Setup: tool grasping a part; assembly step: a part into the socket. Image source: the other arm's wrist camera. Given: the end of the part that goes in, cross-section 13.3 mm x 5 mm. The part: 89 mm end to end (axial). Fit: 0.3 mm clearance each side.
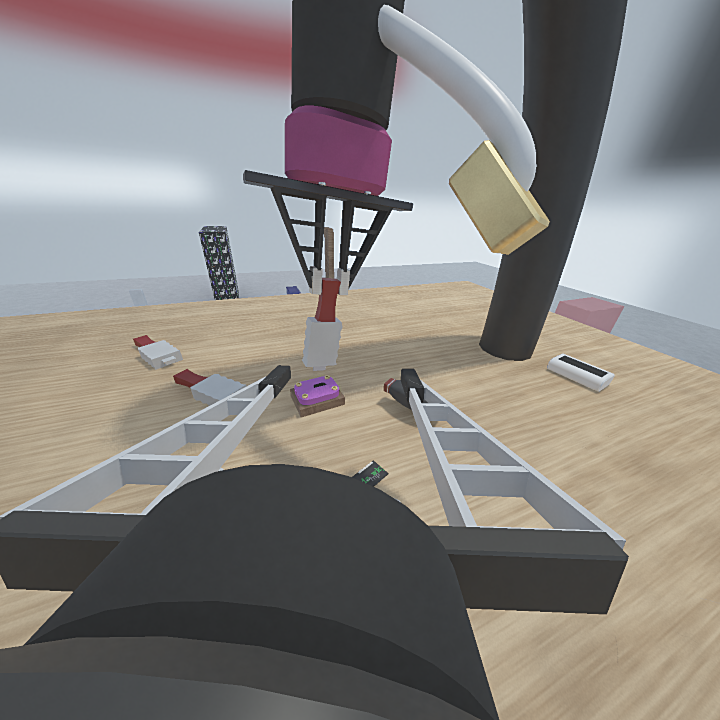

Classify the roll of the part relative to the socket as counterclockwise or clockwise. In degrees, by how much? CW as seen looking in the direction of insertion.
Can't tell exactly from this view: somewhere between 6° clockwise and 25° counterclockwise. I'd look again from closer, or from another side.
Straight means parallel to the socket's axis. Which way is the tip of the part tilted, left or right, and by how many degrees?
Left, 9 degrees
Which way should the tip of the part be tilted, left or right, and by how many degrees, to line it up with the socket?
Right, 9 degrees
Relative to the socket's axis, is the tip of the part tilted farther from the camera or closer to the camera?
closer
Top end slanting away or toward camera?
away
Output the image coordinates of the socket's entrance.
(319, 384)
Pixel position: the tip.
(318, 369)
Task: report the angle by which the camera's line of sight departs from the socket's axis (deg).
55
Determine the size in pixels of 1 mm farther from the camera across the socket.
0.6
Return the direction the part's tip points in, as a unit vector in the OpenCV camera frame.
[-0.18, 0.88, 0.44]
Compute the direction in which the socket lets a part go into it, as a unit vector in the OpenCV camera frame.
[-0.03, 0.86, 0.51]
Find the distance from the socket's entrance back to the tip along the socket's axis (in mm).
17.4
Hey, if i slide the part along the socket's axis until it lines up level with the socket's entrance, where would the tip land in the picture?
(319, 383)
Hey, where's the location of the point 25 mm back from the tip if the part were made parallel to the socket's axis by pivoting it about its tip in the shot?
(317, 347)
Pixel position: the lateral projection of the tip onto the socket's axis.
(318, 370)
